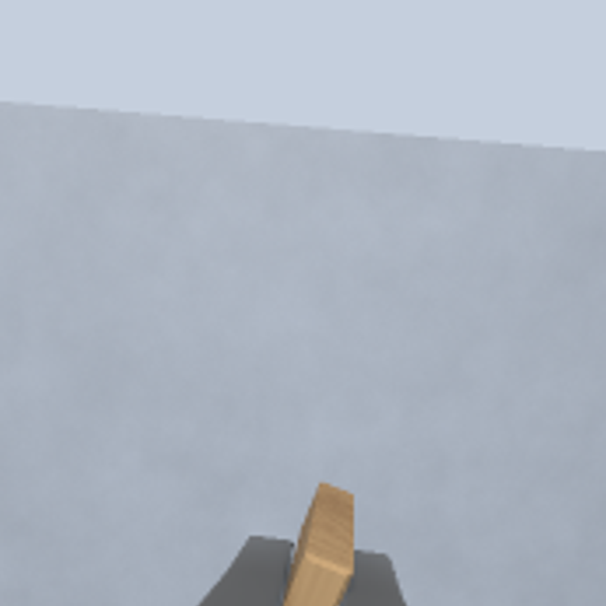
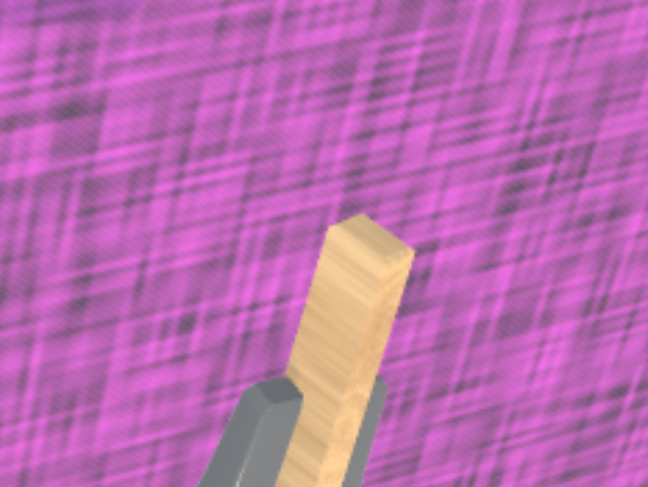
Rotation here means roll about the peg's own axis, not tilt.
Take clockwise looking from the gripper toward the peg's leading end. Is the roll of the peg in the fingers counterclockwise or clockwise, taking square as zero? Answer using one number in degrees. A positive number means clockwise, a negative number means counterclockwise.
14
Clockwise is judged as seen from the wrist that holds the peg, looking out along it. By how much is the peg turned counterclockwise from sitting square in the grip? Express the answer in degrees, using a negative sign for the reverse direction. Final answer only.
-14
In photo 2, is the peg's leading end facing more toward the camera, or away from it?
Toward
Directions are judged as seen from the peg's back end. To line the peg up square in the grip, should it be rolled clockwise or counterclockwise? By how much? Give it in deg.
Counterclockwise, 14°
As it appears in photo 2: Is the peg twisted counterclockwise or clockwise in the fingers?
Counterclockwise
